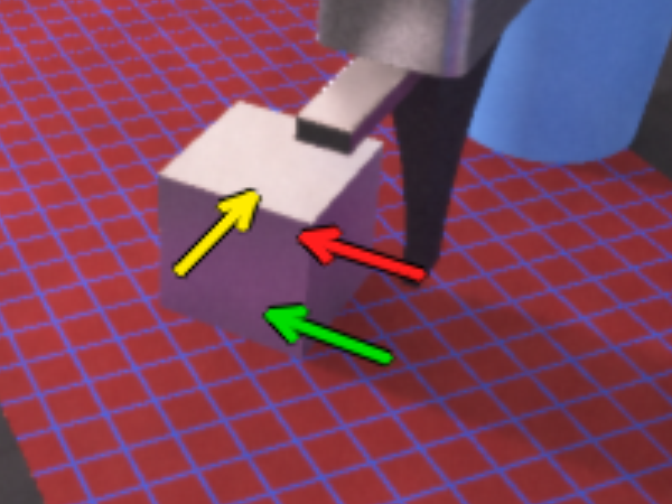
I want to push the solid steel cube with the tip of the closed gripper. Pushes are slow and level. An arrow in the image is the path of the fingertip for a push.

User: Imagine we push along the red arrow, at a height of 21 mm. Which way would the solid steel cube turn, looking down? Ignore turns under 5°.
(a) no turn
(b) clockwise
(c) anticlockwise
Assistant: a

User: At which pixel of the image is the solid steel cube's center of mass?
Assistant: [269, 226]

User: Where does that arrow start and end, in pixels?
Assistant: From [420, 274] to [305, 237]
